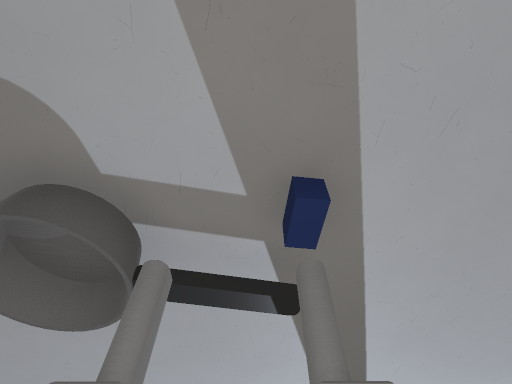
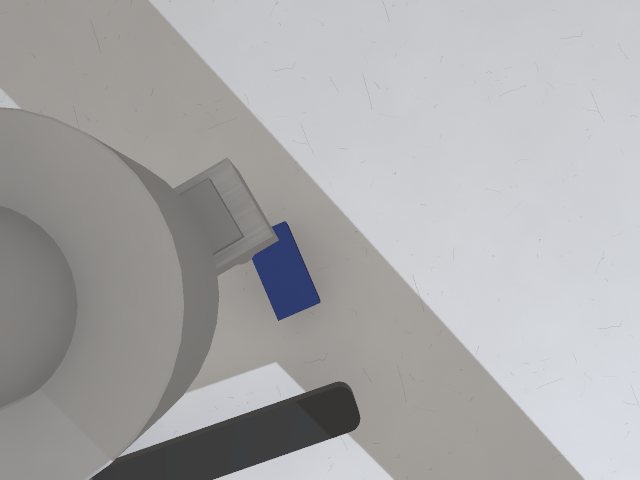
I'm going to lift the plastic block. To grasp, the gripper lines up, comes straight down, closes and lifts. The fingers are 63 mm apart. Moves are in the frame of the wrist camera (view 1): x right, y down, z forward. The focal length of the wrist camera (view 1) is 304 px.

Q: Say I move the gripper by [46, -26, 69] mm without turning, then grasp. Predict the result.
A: It's held firmly, and lifts cleanly.

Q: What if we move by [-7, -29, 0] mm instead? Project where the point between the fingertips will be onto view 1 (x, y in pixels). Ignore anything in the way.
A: [219, 214]

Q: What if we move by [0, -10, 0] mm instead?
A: [233, 251]

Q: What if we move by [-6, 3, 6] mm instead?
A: [223, 274]
